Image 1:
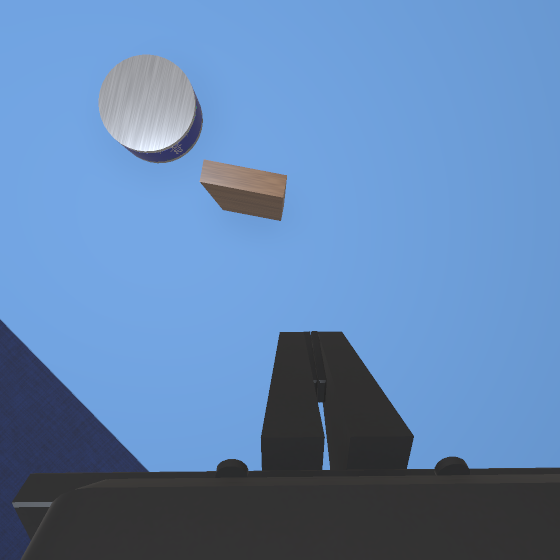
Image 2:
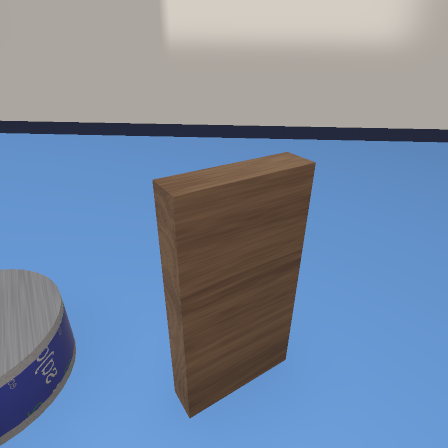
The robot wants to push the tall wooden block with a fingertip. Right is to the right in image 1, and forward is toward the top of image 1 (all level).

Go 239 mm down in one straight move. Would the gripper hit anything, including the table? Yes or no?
No
